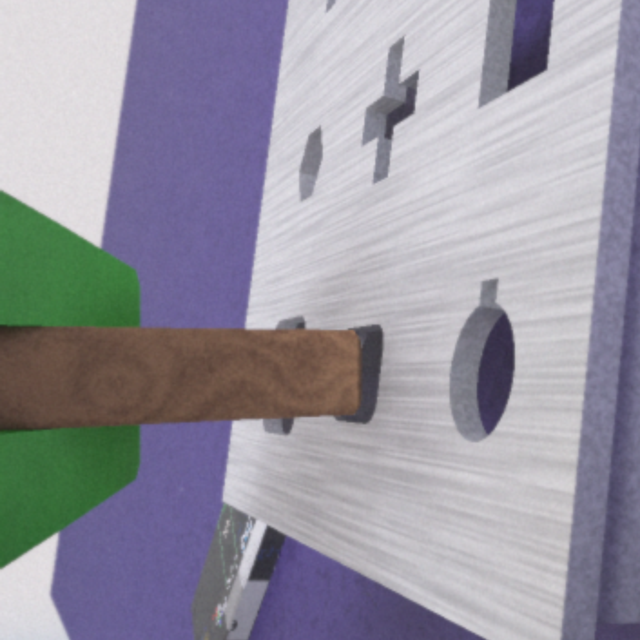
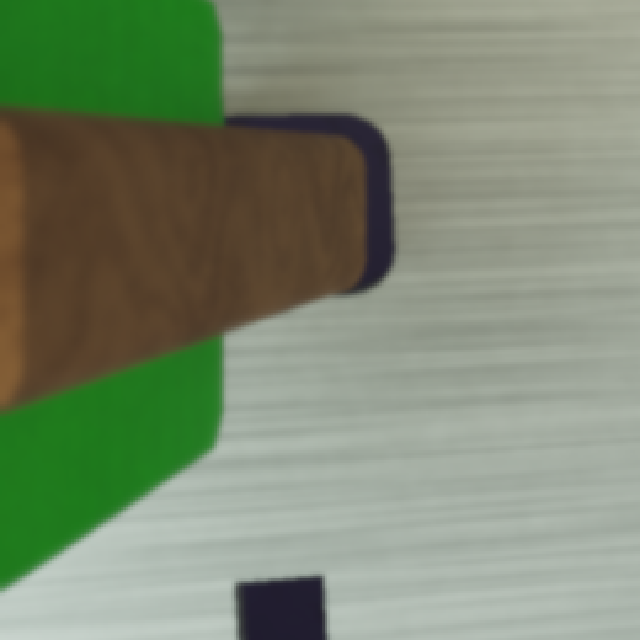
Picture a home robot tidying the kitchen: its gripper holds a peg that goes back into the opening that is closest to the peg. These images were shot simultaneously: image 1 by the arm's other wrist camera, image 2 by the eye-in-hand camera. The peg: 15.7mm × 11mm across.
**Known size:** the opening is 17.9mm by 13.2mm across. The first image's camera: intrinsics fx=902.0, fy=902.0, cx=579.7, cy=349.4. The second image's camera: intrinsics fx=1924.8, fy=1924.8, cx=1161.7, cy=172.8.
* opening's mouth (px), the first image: [356, 374]
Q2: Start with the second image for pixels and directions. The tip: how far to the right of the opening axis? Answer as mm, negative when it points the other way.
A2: -0.4
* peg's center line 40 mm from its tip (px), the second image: [62, 234]
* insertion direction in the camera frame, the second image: [-0.29, -0.14, 0.95]
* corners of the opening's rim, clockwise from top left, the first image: [341, 329], [386, 322], [374, 425], [330, 420]
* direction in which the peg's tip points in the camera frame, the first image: [0.81, 0.00, 0.58]
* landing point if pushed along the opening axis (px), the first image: [357, 373]
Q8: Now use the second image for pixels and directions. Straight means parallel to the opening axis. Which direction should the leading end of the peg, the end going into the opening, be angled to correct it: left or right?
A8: left
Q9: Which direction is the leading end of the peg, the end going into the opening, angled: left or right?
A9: right
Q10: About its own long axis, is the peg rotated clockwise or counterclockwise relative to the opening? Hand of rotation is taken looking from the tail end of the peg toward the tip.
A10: clockwise
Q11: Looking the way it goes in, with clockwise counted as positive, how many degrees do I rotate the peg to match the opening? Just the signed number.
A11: -1.7
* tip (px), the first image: [340, 371]
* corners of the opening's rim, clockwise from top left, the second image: [109, 117], [389, 111], [398, 293], [122, 306]
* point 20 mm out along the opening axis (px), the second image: [204, 259]
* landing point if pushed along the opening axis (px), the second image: [250, 209]
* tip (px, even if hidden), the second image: [245, 214]
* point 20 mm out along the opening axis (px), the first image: [201, 355]
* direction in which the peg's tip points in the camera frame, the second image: [-0.24, 0.00, 0.97]
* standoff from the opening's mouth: 2.4 mm
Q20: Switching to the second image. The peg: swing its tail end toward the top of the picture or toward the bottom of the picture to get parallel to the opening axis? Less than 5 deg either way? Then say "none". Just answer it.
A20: down
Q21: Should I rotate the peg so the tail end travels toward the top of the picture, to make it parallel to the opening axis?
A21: no
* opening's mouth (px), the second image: [257, 208]
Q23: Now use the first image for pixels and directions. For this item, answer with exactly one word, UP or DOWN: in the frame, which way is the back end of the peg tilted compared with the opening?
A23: DOWN
